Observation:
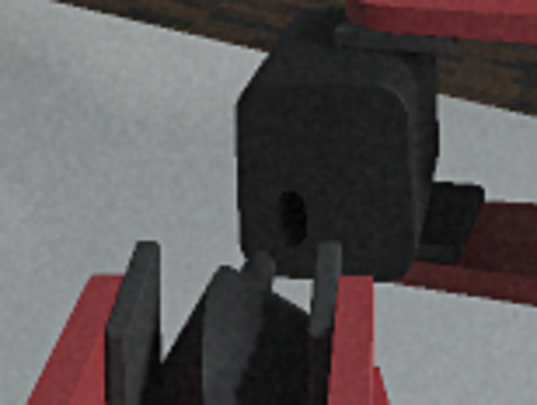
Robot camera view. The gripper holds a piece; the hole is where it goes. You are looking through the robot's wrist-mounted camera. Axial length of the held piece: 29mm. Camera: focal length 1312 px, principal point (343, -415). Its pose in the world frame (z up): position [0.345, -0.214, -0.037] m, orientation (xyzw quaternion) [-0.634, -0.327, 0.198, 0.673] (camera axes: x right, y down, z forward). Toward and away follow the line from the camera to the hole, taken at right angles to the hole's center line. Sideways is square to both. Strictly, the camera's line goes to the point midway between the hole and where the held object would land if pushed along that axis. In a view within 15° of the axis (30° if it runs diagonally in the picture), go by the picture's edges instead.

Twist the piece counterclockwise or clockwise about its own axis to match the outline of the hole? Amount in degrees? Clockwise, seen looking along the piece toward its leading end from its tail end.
Counterclockwise, 32 degrees
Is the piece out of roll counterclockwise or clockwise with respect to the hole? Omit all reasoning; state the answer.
Clockwise
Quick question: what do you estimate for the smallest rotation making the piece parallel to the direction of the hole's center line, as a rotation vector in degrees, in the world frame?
[-1, -1, -8]
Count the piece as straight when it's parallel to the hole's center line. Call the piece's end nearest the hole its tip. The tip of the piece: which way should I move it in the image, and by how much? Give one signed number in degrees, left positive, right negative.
-8°
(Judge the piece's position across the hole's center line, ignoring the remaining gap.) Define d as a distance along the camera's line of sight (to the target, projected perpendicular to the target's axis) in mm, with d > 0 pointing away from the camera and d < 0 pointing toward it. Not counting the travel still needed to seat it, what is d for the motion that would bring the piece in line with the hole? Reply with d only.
-1.4
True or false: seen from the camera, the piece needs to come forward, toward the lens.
True
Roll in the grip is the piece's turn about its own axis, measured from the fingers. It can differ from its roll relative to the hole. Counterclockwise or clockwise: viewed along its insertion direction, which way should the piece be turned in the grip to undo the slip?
It should be turned counterclockwise in the grip.
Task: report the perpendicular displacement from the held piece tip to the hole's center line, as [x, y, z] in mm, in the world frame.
[1.1, 0.8, 1.1]
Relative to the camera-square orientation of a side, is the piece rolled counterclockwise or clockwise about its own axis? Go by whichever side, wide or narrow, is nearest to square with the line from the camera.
Clockwise
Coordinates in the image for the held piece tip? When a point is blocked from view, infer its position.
(253, 276)
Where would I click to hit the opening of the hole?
(291, 218)
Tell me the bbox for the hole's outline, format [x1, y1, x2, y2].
[275, 191, 306, 246]
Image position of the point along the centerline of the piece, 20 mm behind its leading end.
(230, 398)
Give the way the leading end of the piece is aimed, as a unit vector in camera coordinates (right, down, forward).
[0.04, -0.02, 1.00]
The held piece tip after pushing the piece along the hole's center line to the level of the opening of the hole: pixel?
(278, 225)
